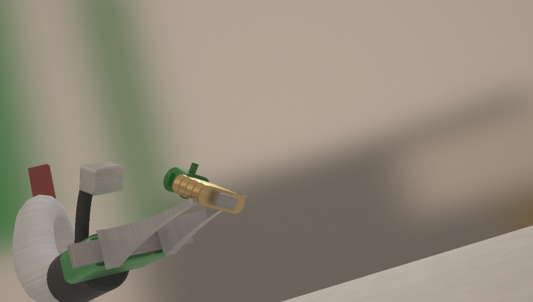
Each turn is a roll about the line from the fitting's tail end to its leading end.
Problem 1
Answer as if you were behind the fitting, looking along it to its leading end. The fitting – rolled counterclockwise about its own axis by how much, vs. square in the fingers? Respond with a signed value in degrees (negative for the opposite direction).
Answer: 17
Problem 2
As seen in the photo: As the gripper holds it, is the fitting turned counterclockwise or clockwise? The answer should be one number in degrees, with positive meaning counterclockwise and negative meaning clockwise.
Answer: -17
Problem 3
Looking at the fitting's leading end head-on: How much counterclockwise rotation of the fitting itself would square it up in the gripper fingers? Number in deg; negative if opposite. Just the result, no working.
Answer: 17
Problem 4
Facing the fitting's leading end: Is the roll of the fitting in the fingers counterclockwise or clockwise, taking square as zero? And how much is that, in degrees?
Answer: clockwise, 17 deg
